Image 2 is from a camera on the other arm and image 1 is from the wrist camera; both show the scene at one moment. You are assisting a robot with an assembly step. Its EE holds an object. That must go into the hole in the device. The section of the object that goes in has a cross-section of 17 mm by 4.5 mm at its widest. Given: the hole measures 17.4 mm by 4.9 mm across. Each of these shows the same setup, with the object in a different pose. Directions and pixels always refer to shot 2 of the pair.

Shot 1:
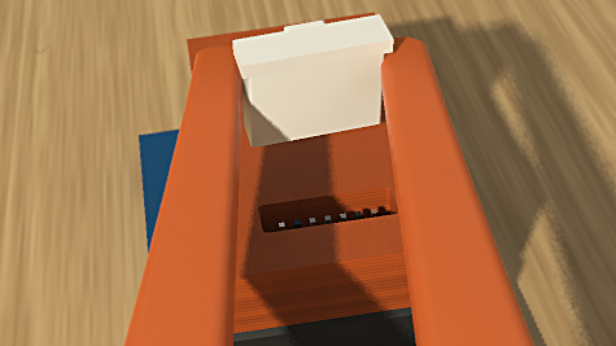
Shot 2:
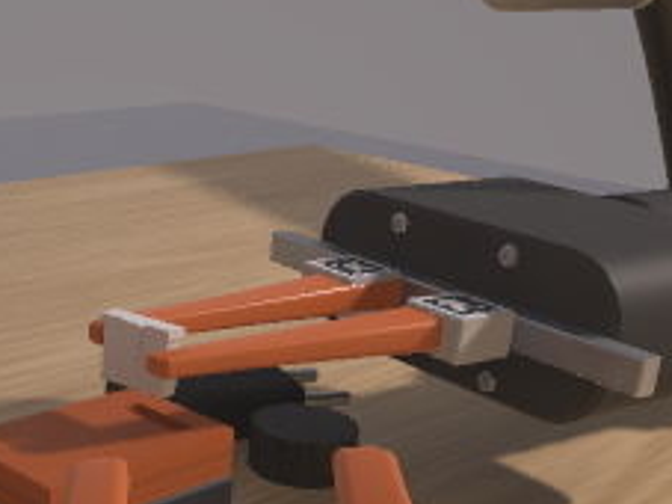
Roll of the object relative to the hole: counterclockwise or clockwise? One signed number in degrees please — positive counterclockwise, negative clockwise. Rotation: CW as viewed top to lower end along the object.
5

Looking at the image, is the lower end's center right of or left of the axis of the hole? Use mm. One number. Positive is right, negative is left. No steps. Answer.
-4.6

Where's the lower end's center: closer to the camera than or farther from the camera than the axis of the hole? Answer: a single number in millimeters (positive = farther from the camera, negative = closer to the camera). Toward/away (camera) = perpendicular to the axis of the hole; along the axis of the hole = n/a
-5.0

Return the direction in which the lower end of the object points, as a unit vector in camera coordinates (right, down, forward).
[-0.06, 0.94, 0.32]

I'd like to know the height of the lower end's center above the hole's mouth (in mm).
8.5 mm

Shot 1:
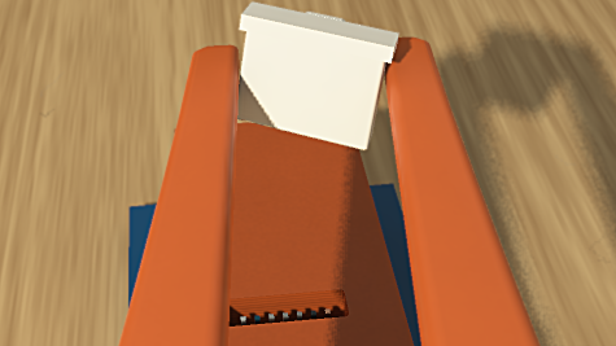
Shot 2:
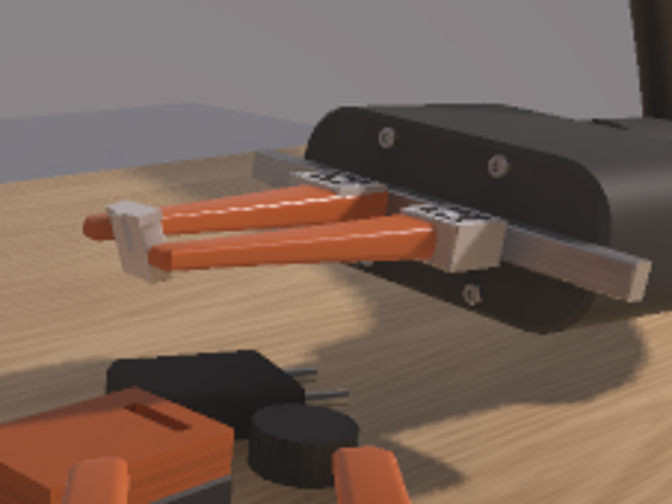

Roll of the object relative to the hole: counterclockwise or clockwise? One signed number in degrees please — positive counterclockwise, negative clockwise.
-21

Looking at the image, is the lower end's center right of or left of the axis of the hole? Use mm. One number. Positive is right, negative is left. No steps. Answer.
-3.8

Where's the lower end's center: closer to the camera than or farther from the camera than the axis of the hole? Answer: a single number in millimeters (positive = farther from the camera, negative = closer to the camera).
0.7

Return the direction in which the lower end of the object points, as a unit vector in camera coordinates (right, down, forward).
[0.24, 0.90, 0.35]

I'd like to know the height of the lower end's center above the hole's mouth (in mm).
30.7 mm
